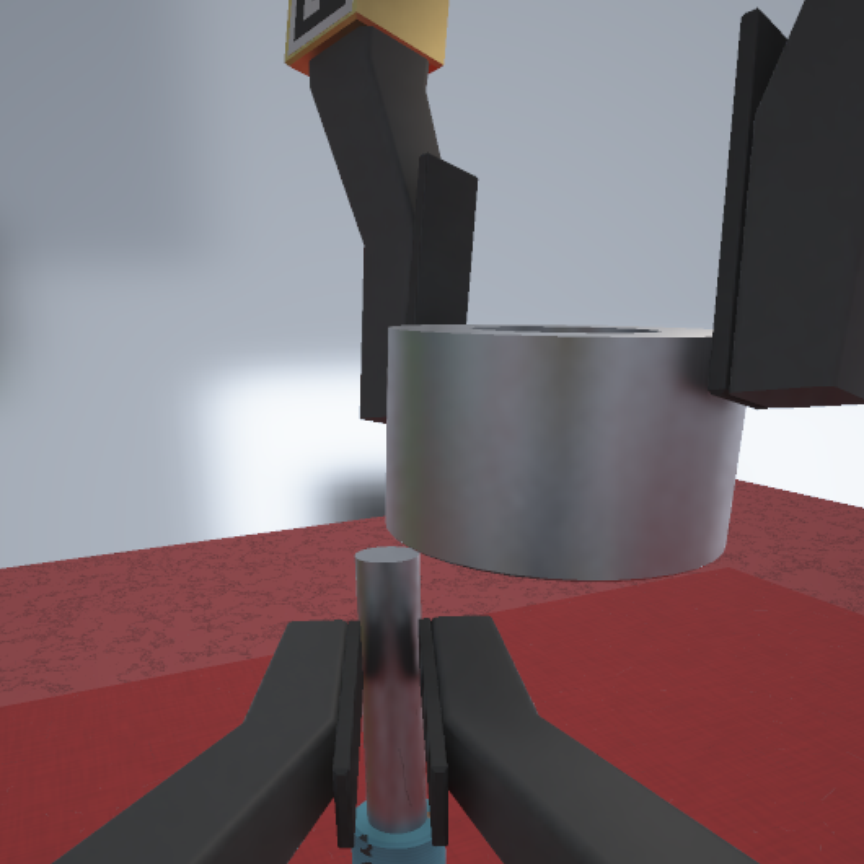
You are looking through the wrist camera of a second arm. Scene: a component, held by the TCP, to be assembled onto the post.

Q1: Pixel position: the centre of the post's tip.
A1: (387, 554)
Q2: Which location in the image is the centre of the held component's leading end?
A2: (547, 526)
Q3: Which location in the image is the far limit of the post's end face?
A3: (389, 546)
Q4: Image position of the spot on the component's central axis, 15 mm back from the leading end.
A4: (558, 394)
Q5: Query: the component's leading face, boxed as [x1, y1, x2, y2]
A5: [386, 489, 724, 583]
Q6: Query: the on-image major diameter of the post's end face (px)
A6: 65 px
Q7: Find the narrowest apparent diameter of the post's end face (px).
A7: 16 px
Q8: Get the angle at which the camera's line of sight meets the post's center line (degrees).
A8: 76°
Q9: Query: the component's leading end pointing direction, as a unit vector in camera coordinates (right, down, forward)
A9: [-0.01, 0.96, 0.29]
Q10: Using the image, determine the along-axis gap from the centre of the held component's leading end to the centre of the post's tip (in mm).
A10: 6.1 mm
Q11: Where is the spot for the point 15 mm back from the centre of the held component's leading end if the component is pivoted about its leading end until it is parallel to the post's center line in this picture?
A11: (549, 394)
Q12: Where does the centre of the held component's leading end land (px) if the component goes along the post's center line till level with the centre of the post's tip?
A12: (547, 578)
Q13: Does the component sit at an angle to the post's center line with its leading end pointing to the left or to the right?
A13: Left
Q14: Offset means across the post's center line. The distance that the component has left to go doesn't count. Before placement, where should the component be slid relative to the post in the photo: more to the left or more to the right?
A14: It should be slid more to the left.
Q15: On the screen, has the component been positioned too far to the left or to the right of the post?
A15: It has been positioned too far to the right.
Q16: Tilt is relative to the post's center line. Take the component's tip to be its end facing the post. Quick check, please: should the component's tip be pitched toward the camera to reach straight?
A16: Yes
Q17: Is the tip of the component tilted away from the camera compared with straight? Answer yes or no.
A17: yes
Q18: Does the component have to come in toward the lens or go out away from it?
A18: out
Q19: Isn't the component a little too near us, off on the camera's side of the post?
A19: Yes
